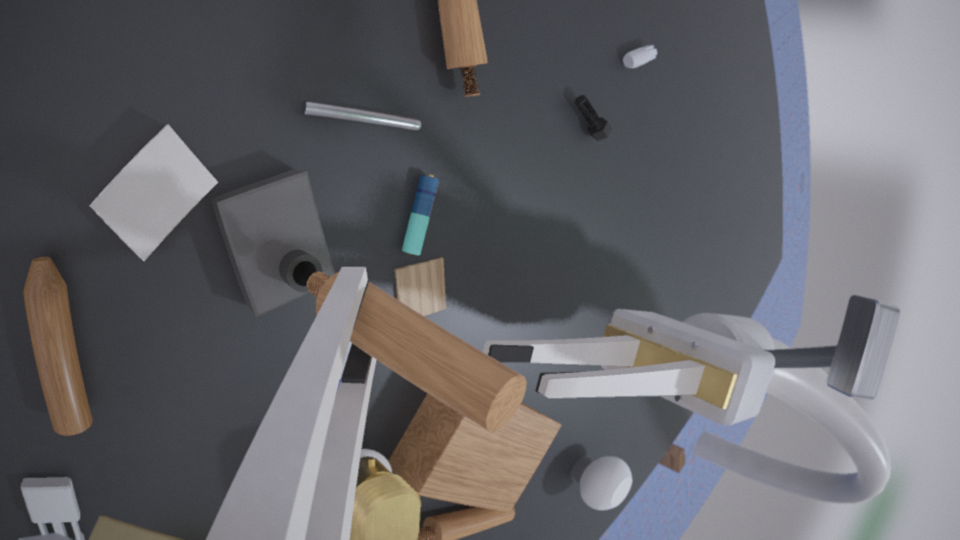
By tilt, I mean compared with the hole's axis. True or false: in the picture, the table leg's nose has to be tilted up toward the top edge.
False
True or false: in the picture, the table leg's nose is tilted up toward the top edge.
True
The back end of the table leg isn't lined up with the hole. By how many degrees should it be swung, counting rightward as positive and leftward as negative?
-11°
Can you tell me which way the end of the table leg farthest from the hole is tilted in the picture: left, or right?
Right
